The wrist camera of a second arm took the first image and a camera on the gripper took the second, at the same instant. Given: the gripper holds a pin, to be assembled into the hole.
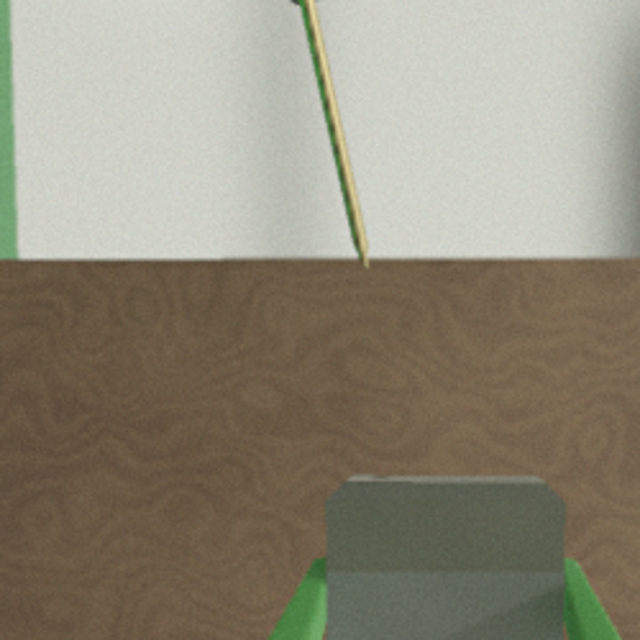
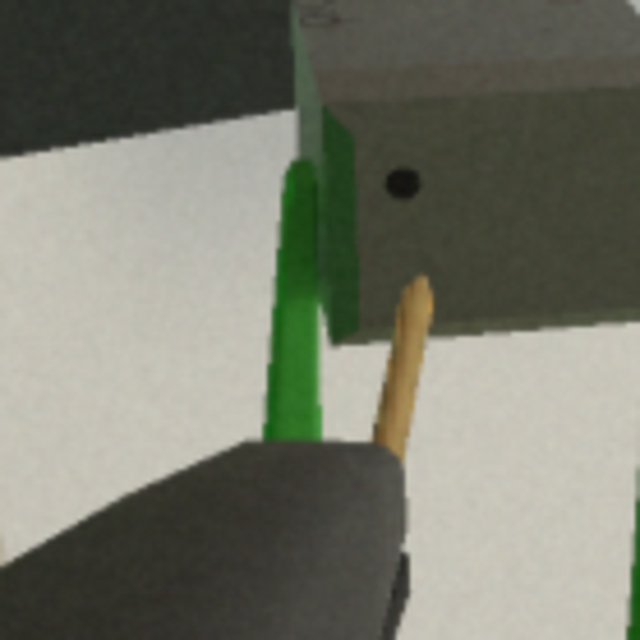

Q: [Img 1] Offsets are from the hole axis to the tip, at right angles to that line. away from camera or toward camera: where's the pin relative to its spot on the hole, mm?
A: away from camera, 3.0 mm

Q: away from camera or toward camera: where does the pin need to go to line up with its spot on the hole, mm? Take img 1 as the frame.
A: toward camera, 3.0 mm

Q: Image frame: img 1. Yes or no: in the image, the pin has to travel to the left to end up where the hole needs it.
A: No

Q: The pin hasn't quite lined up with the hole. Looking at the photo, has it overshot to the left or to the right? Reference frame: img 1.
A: It has overshot to the left.

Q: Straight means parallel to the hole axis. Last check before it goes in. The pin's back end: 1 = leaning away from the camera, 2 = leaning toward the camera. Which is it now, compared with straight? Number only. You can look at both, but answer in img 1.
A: 2

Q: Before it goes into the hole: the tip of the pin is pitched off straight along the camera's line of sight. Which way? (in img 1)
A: Away from the lens

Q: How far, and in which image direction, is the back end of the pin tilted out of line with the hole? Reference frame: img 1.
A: 13° to the left
